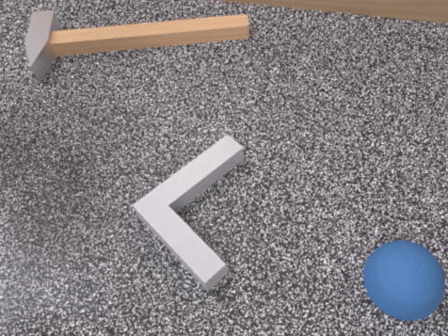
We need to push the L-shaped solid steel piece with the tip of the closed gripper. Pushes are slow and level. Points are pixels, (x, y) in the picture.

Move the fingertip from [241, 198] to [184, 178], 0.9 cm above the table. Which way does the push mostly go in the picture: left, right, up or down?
left

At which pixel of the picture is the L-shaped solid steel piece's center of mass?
[189, 206]

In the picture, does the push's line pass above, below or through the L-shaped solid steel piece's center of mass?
Above it

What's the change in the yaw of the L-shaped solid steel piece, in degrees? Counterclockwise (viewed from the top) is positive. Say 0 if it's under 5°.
21
